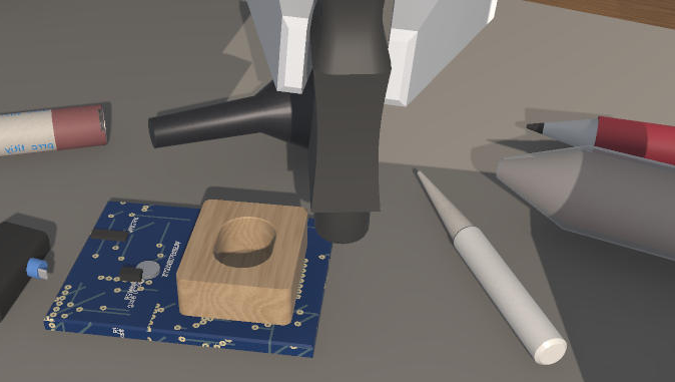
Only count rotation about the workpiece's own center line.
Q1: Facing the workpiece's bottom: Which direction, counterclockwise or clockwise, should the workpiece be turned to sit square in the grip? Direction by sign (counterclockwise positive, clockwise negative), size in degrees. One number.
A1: +9.4

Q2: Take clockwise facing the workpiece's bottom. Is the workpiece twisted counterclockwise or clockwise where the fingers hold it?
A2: Clockwise

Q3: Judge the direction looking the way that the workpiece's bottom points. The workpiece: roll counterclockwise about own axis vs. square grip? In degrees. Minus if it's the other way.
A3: +9.4

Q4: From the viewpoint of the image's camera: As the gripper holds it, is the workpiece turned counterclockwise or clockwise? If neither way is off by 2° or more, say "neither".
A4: Counterclockwise
